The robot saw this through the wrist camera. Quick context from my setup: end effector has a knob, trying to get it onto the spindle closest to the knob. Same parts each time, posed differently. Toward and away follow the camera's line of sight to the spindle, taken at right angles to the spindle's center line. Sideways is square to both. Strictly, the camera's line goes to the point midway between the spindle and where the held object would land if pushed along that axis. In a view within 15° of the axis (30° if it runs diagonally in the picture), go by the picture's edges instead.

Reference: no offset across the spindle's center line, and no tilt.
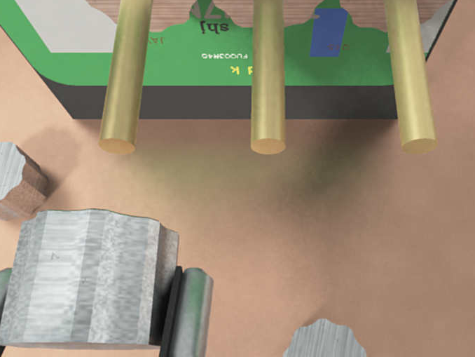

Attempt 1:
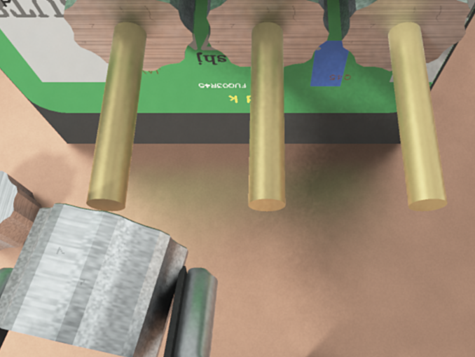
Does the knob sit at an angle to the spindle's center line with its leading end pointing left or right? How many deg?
Right, 12°
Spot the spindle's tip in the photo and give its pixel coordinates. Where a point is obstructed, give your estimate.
[105, 205]
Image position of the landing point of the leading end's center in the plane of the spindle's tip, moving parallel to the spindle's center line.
[120, 206]
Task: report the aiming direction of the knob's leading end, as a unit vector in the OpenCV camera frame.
[0.21, -0.90, 0.38]
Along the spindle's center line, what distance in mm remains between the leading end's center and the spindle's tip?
5.5 mm

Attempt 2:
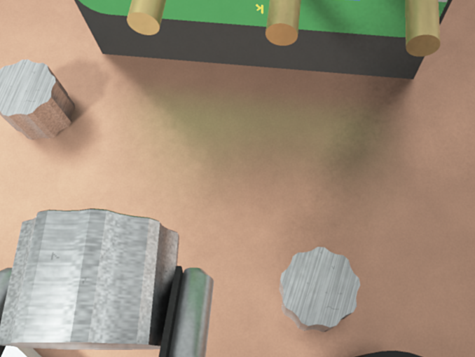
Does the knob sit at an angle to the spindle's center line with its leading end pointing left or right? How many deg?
Left, 5°
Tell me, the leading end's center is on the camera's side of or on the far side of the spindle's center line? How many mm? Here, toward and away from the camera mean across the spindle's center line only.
Far side, 1.9 mm
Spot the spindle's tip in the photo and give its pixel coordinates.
[143, 23]
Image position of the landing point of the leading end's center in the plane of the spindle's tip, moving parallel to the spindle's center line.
[153, 32]
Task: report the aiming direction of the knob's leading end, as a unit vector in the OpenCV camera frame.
[0.00, -0.93, 0.37]
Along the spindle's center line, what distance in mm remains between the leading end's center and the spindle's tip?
49.5 mm

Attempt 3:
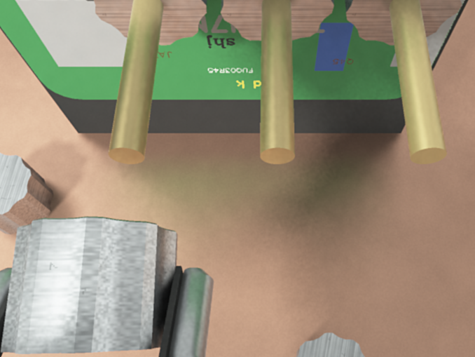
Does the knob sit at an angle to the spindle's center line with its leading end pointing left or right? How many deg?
Left, 4°
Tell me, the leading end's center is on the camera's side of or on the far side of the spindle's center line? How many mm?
Camera's side, 0.3 mm
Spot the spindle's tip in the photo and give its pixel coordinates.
[126, 156]
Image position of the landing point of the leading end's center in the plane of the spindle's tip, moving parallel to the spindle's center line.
[114, 153]
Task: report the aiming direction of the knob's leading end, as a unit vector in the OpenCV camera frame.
[-0.02, -0.96, 0.28]
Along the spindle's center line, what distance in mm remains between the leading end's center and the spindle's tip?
17.5 mm

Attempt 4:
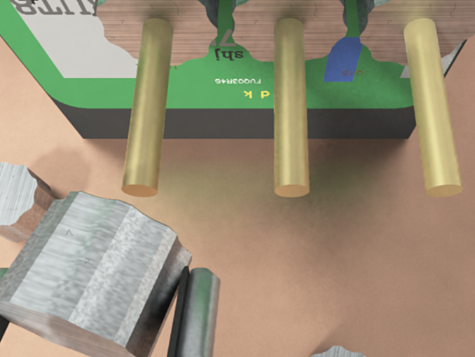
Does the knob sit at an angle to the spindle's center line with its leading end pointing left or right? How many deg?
Right, 19°
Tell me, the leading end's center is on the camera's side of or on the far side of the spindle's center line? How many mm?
Camera's side, 0.8 mm
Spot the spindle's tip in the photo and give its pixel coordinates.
[139, 191]
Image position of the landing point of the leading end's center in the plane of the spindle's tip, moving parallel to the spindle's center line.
[130, 188]
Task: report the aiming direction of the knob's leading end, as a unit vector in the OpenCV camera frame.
[0.28, -0.79, 0.54]
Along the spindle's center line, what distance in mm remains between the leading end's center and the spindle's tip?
9.8 mm

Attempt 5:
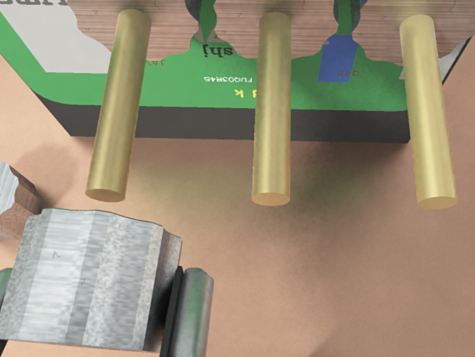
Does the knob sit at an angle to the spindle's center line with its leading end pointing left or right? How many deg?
Right, 3°
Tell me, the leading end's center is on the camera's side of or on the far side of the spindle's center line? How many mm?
Far side, 3.4 mm
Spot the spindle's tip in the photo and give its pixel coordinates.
[105, 195]
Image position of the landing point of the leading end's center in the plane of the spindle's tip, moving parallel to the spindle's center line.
[113, 202]
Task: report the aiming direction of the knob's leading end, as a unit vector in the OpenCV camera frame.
[0.08, -0.93, 0.37]
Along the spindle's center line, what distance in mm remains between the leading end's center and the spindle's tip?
6.2 mm

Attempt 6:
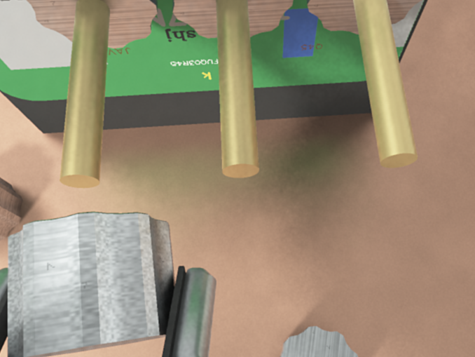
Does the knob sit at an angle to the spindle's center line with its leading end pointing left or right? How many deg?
Left, 6°
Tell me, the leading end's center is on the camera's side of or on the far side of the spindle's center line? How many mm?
Far side, 0.4 mm
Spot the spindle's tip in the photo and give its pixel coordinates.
[79, 181]
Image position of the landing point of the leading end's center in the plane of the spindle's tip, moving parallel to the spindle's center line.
[96, 183]
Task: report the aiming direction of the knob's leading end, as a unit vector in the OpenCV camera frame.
[-0.16, -0.94, 0.29]
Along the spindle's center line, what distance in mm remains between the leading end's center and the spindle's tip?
10.3 mm

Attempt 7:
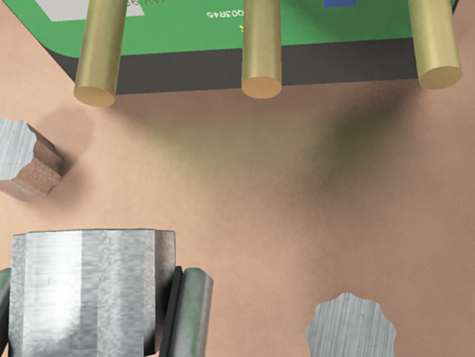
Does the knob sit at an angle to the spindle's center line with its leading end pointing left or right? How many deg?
Left, 7°
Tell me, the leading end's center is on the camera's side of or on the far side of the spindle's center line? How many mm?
Far side, 8.9 mm
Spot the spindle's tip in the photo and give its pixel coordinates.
[94, 96]
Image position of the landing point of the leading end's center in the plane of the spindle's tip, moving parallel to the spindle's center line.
[113, 122]
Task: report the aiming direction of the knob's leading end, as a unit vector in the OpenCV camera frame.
[-0.04, -0.99, 0.14]
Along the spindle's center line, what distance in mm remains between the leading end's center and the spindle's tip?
24.3 mm
